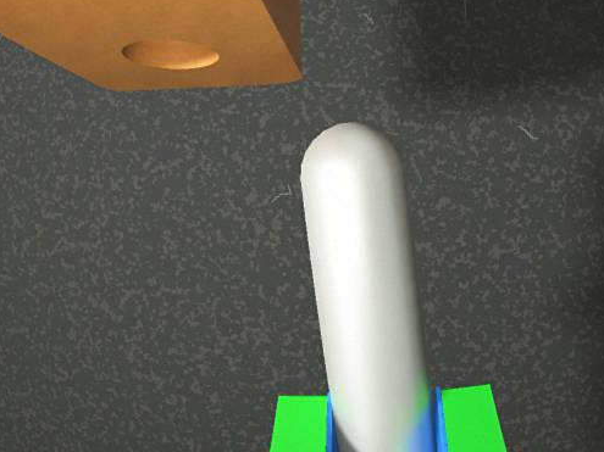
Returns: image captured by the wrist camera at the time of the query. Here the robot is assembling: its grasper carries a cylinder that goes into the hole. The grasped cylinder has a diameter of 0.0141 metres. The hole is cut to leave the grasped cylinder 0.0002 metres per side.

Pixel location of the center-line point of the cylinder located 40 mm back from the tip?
(381, 398)
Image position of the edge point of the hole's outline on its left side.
(122, 55)
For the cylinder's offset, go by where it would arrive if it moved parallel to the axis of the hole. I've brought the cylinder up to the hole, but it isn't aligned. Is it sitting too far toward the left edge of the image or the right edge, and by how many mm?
The right edge, 24.7 mm
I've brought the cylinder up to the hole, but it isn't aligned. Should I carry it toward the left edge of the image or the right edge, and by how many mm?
The left edge, 24.7 mm
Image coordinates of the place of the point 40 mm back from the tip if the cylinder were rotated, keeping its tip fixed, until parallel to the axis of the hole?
(362, 412)
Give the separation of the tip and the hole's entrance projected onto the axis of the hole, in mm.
10.8 mm
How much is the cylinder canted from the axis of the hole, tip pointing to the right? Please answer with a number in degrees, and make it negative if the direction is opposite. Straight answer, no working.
-5
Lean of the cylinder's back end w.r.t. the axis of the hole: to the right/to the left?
Right
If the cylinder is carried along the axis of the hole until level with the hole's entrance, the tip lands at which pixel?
(343, 46)
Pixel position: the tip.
(347, 123)
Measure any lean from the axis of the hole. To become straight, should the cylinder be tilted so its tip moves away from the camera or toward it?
It should be tilted so its tip moves away from the camera.
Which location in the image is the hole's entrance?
(170, 55)
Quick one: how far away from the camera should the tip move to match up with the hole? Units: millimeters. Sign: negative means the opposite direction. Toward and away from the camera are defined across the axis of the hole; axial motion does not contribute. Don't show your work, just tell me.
4.9
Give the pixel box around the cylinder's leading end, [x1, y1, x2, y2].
[337, 122, 357, 124]
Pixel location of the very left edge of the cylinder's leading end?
(337, 124)
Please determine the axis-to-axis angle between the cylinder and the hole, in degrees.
7°
